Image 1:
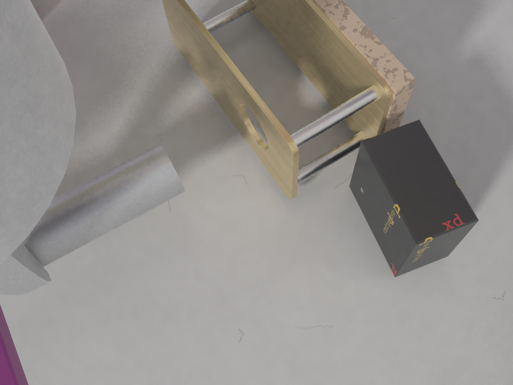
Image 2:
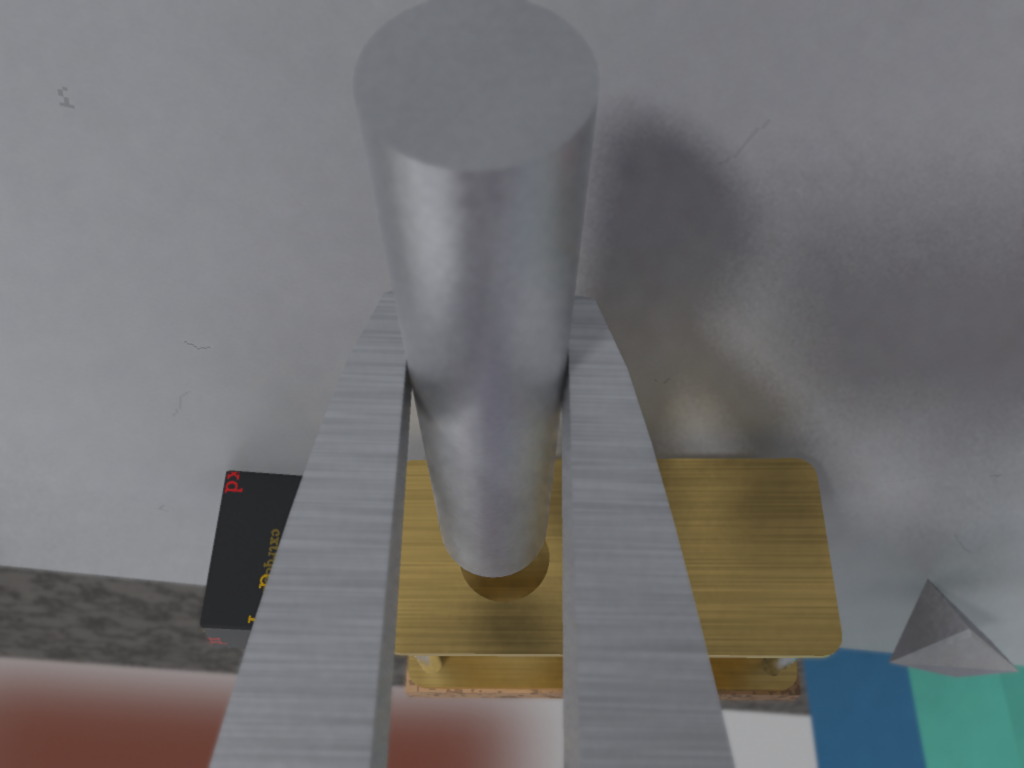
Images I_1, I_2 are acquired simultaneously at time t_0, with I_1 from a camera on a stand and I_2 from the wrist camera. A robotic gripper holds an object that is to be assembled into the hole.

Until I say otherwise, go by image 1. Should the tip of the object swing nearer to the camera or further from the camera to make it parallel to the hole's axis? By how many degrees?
1° further
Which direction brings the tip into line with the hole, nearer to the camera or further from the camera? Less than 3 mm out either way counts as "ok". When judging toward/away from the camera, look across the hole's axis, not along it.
Further
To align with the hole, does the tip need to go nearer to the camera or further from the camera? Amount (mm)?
4.1 mm further
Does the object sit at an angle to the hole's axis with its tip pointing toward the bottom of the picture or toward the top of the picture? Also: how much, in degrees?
2° down
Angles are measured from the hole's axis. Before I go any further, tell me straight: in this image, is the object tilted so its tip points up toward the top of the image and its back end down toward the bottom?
No
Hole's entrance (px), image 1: [254, 127]
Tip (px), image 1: [172, 167]
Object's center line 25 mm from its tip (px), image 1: [105, 202]
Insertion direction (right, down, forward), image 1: [0.84, -0.51, 0.19]
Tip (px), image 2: [493, 525]
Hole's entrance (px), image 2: [504, 557]
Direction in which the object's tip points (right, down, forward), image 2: [0.00, 0.47, 0.88]
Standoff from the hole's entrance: 33.0 mm
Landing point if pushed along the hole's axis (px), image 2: [503, 579]
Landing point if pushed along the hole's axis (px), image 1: [253, 120]
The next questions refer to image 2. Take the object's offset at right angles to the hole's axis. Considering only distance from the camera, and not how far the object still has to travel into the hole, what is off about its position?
It is too close to the camera
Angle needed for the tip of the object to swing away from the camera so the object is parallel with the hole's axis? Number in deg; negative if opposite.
-1
